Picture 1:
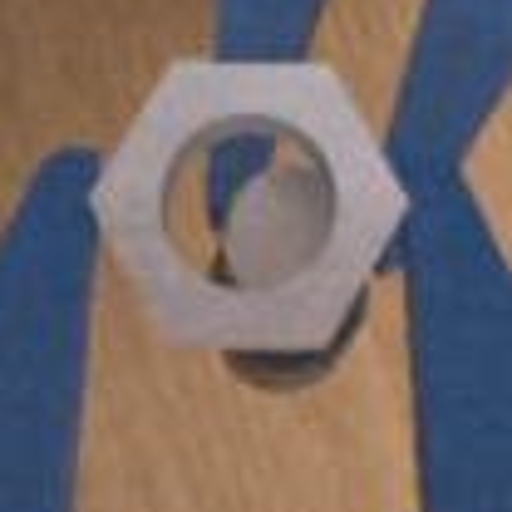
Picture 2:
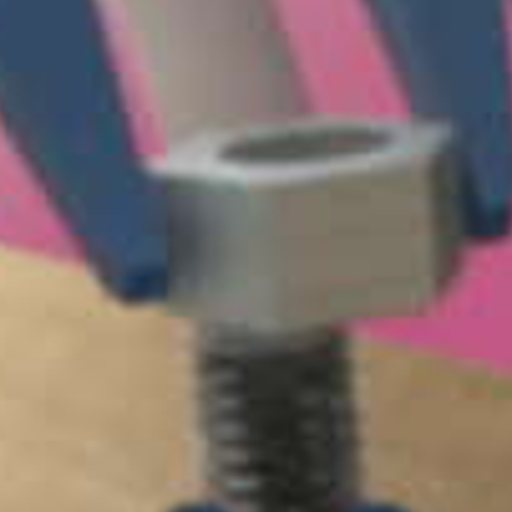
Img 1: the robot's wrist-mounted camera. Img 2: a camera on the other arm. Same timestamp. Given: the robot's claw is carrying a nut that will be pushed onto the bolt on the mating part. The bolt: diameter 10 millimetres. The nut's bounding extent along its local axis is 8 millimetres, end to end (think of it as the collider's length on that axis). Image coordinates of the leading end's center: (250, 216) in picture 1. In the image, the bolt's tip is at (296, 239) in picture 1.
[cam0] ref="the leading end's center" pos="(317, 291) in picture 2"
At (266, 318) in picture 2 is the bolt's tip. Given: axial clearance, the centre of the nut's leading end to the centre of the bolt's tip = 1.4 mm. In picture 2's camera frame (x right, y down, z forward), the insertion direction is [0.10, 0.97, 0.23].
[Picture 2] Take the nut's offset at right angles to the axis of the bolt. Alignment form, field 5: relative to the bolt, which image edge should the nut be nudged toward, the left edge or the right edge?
Left edge

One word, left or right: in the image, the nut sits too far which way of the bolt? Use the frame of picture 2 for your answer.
right
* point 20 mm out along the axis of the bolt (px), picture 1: (304, 198)
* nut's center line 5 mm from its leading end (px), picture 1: (249, 207)
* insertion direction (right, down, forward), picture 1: [-0.03, 0.28, 0.96]
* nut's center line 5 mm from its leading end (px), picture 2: (310, 206)
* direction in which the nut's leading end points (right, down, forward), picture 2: [0.09, 0.97, 0.21]
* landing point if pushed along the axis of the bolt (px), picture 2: (320, 315)
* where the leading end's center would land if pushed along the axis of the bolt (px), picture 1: (250, 218)
